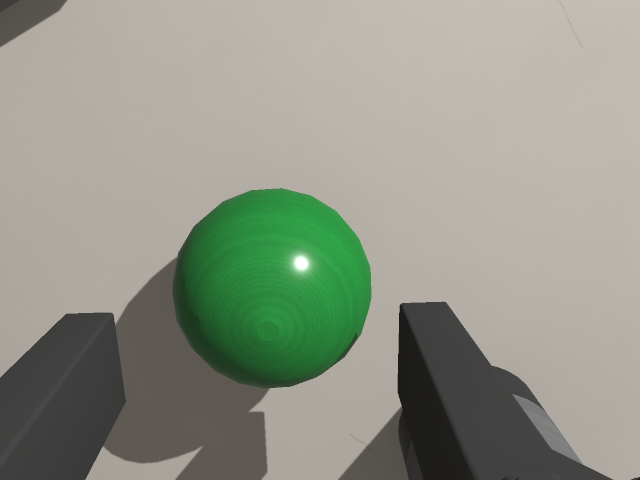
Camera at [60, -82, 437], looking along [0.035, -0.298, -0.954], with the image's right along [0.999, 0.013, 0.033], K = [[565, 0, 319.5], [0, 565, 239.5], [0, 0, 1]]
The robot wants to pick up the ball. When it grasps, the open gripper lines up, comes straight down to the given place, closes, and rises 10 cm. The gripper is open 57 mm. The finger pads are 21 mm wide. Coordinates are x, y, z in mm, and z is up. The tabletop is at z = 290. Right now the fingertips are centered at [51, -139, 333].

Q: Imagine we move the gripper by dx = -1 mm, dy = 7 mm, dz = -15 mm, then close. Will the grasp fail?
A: No.
